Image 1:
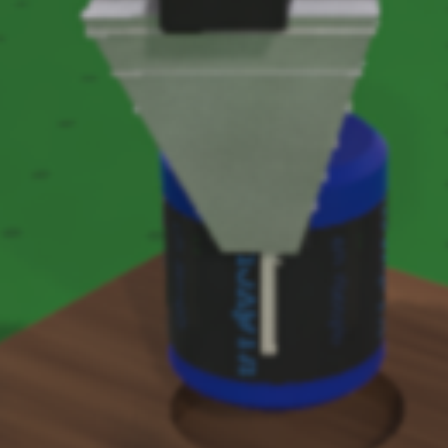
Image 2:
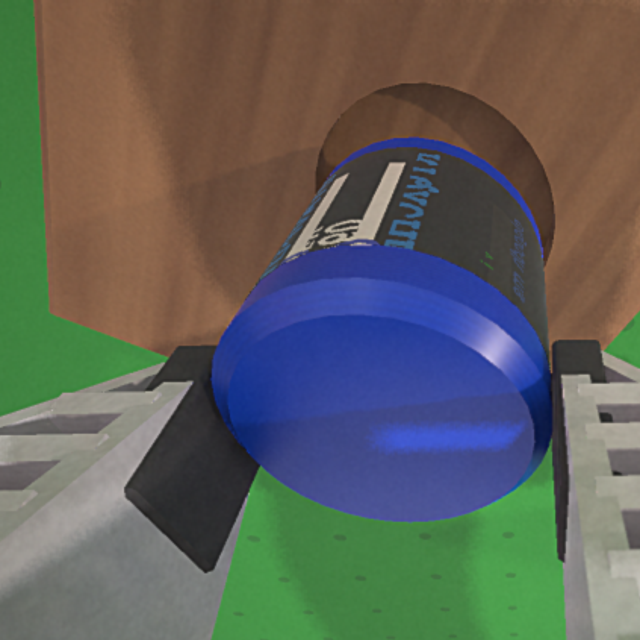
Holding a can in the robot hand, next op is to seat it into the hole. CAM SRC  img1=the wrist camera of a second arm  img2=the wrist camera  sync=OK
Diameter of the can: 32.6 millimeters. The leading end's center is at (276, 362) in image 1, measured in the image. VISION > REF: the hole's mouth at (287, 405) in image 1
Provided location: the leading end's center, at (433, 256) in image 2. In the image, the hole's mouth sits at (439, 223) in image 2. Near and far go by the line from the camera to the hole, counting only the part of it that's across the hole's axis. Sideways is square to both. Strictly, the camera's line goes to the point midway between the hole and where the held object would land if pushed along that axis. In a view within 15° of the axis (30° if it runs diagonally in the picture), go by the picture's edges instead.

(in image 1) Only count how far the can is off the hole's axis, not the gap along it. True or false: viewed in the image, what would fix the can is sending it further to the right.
True
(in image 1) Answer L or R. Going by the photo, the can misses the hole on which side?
L
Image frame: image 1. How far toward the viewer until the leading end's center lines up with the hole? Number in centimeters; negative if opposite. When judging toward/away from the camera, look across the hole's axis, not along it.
0.04
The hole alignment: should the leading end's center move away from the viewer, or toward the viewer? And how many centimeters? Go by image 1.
toward, 0.04 cm
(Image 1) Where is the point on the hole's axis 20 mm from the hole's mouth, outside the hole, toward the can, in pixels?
(286, 290)
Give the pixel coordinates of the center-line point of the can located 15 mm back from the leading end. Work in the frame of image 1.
(275, 275)
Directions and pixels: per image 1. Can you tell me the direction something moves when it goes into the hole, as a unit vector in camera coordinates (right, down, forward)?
[0.03, 0.84, 0.55]
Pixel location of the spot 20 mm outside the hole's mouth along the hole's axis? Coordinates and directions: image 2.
(421, 291)
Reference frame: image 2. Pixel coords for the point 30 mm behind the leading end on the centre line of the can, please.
(401, 390)
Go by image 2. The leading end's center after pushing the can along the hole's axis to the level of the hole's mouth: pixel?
(438, 233)
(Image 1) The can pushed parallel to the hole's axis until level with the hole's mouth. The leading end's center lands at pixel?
(276, 404)
